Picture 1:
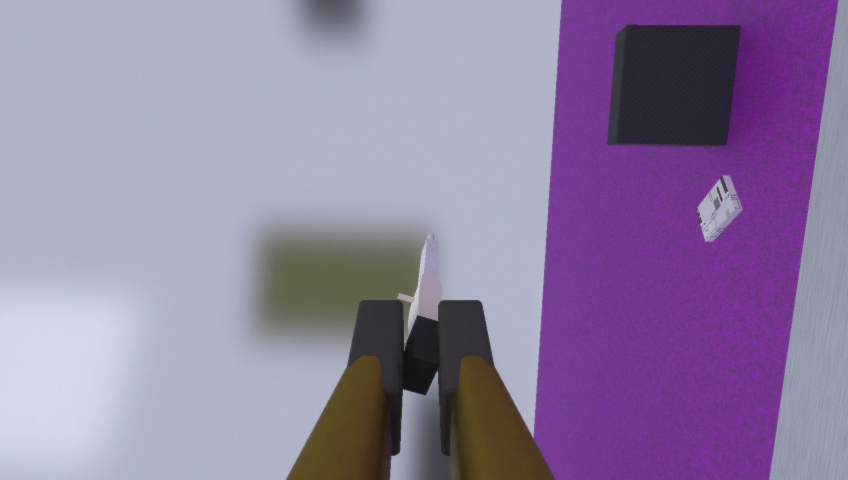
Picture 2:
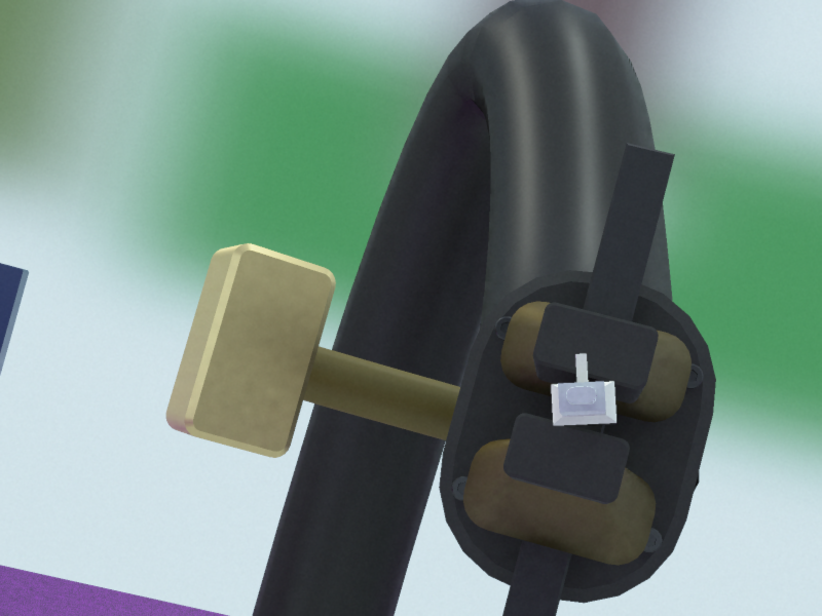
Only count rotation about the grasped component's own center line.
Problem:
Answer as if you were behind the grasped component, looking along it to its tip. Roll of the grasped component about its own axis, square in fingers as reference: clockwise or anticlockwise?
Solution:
clockwise
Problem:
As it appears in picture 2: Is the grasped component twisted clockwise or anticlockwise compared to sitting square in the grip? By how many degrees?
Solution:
anticlockwise, 18°
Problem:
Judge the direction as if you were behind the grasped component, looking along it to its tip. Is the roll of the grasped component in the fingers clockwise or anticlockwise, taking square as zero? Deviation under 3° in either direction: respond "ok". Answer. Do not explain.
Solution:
clockwise
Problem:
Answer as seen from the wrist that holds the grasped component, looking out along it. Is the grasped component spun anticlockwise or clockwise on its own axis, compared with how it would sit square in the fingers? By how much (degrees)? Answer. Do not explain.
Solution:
clockwise, 18°
